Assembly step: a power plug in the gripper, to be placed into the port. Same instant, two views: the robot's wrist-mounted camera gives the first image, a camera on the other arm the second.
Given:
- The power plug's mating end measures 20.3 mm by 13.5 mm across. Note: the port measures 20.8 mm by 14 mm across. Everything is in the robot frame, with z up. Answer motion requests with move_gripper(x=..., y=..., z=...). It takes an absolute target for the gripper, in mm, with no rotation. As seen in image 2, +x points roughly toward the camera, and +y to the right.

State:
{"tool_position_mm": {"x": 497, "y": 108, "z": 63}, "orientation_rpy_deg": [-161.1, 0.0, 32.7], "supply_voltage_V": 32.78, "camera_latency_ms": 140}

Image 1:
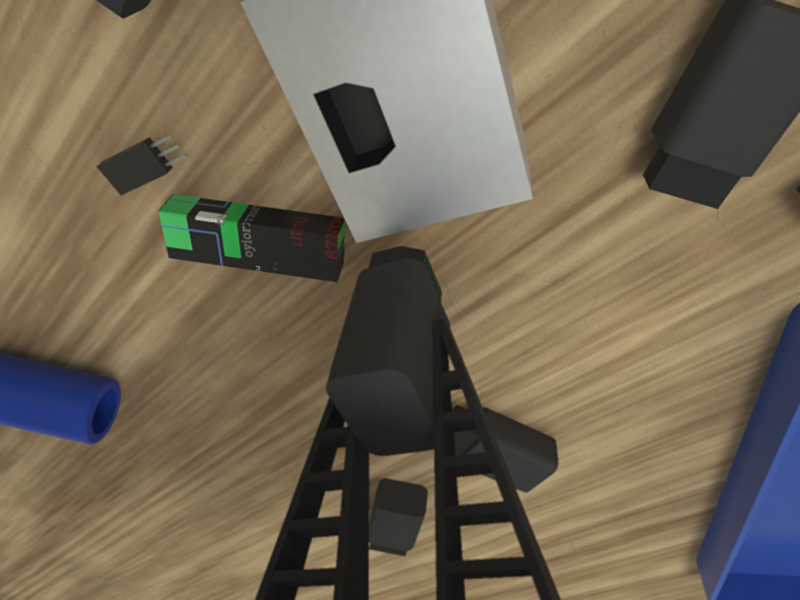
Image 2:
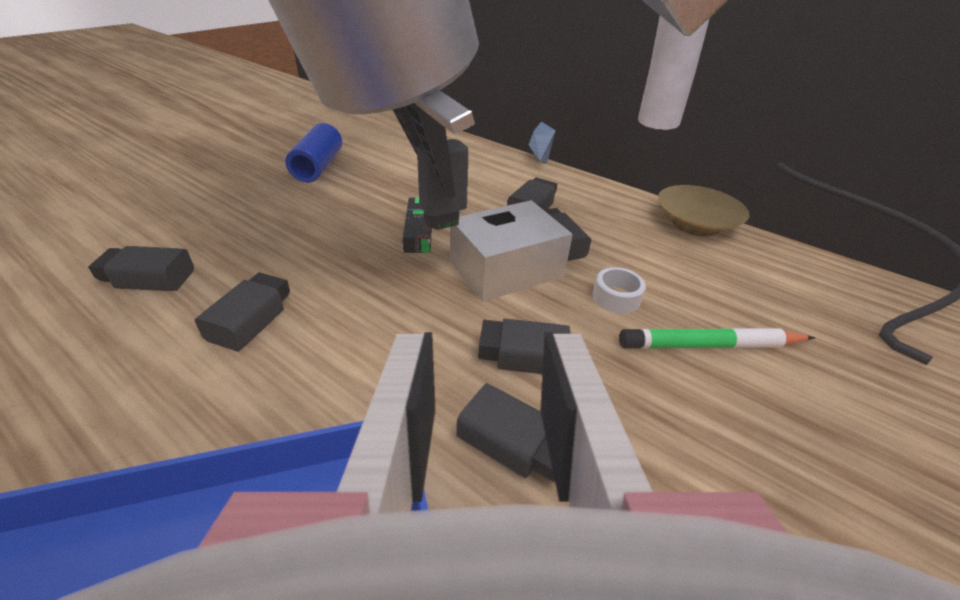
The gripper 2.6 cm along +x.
move_gripper(x=523, y=108, z=63)
